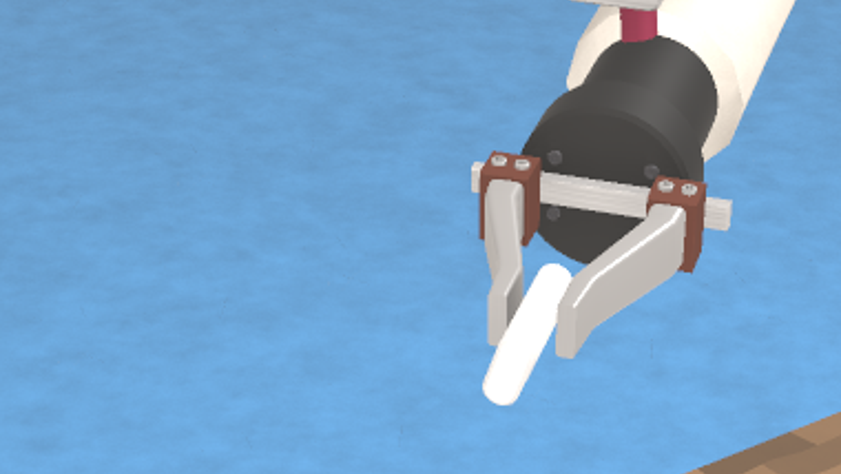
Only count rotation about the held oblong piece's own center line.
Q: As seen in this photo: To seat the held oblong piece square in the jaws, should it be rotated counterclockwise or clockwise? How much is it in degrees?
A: counterclockwise, 18°
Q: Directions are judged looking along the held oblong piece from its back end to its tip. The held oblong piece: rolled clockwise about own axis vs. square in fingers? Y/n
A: no
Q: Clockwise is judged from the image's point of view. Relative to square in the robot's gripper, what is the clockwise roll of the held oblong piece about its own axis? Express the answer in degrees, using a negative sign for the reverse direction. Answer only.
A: +18
